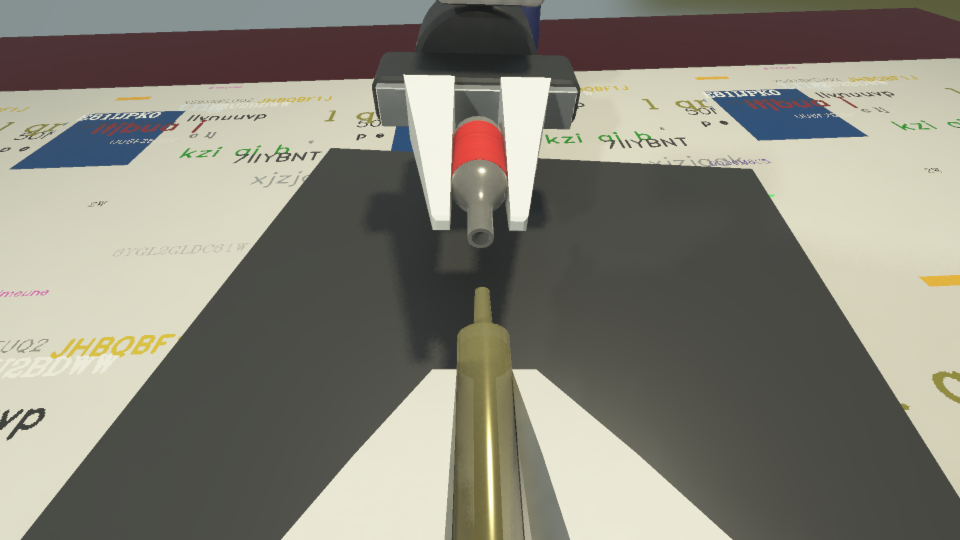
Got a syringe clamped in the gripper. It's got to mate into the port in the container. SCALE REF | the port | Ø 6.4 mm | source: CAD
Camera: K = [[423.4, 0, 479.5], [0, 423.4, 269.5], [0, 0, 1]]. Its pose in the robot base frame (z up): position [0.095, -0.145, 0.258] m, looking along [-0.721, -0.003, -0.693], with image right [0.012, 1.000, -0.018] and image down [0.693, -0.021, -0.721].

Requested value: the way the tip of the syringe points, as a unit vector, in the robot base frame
[-1.00, 0.00, 0.06]

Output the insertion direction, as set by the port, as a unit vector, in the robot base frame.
[-1.00, 0.00, 0.06]

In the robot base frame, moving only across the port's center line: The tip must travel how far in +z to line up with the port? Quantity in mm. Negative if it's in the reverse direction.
0

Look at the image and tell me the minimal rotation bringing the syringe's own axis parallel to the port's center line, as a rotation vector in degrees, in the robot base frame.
[0, 0, 0]
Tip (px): (482, 291)
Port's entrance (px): (480, 238)
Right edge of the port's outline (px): (489, 238)
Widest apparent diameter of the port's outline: 18 px
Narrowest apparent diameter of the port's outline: 13 px
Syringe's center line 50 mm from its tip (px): (486, 455)
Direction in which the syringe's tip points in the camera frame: [-0.02, -0.73, 0.68]

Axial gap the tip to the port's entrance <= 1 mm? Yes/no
No
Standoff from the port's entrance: 24 mm
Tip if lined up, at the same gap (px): (482, 291)
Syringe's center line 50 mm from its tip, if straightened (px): (486, 455)
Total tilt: 0.0°
